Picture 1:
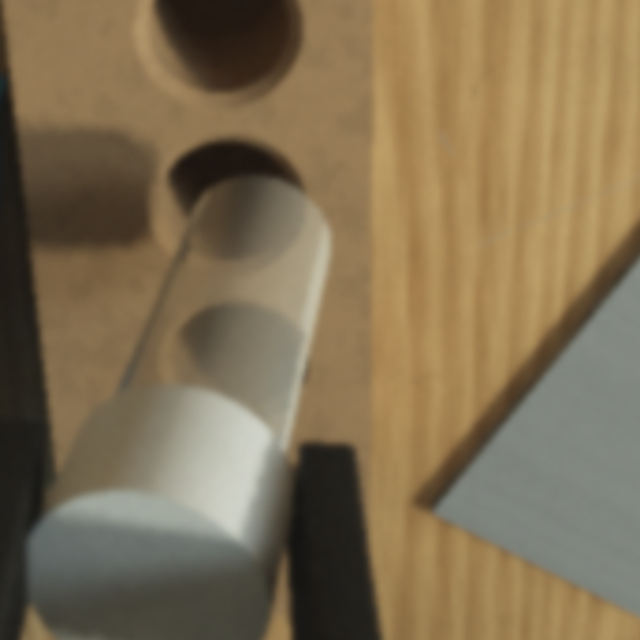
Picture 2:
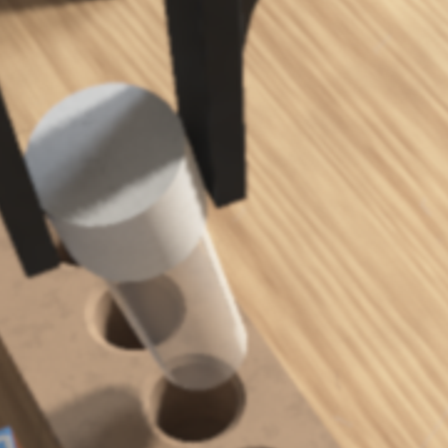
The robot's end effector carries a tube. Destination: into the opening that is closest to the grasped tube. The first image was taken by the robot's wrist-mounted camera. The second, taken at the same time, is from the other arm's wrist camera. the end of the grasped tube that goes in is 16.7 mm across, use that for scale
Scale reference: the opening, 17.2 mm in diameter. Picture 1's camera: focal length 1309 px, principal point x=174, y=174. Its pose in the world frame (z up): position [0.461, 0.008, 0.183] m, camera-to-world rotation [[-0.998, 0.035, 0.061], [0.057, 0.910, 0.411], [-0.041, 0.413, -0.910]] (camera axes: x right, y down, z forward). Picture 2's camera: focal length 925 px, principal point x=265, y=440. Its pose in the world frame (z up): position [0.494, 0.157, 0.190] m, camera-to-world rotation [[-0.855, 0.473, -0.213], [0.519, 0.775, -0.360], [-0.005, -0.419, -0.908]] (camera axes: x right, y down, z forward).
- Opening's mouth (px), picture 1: x=226, y=206
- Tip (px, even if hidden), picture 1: x=259, y=235
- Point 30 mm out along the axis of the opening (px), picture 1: x=225, y=330
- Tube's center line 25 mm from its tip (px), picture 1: x=221, y=354
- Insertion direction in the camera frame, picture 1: [0.04, -0.41, 0.91]
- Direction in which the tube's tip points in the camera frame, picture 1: [0.21, -0.44, 0.87]
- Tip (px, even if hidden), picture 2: x=202, y=348
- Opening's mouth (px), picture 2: x=193, y=399
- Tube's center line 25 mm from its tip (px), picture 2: x=169, y=283
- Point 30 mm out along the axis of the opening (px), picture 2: x=179, y=313
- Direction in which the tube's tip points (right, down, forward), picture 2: [0.14, 0.31, 0.94]
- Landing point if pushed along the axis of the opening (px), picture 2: x=206, y=381
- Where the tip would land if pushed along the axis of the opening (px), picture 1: x=258, y=190
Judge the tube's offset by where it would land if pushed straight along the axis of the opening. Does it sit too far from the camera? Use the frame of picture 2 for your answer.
Yes.
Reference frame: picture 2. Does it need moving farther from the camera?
No.
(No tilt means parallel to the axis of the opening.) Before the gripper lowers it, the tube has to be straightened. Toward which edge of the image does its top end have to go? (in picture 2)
Right
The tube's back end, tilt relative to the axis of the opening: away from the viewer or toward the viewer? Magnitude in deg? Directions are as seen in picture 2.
Toward, 5°
